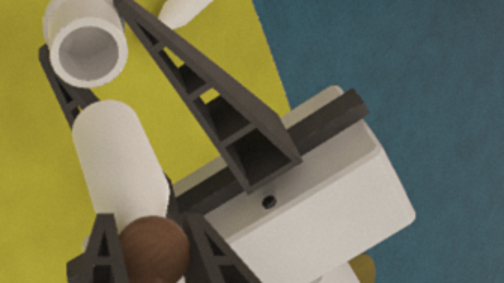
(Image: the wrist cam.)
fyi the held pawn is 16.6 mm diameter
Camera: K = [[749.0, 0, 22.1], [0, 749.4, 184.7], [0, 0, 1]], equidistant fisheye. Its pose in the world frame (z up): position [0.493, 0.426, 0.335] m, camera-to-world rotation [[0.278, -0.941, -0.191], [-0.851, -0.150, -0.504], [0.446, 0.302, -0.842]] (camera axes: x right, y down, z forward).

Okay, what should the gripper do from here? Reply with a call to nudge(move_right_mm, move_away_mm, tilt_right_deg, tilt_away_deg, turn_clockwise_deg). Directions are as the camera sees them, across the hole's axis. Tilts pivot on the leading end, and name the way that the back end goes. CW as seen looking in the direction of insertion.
nudge(-0.9, -3.3, -6, -1, 0)
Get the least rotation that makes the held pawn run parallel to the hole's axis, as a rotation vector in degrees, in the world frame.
[-5, -3, -1]
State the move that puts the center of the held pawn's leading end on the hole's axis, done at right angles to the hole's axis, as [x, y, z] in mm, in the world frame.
[2.2, 2.5, 0.0]
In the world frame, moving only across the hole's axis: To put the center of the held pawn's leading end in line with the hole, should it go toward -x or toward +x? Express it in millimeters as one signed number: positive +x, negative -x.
2
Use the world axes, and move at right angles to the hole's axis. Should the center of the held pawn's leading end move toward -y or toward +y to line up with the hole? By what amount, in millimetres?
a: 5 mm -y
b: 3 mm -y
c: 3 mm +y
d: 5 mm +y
c
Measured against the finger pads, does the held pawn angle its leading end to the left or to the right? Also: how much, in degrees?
6.2° left
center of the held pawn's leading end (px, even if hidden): [105, 129]
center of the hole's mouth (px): [88, 53]
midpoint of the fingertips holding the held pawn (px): [147, 230]
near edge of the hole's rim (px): [83, 26]
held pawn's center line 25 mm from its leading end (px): [128, 188]
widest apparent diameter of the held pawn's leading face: 64 px
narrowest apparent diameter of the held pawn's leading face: 53 px
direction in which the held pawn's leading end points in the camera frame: [-0.11, -0.57, 0.81]
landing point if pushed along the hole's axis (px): [93, 63]
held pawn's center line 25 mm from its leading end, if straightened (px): [115, 189]
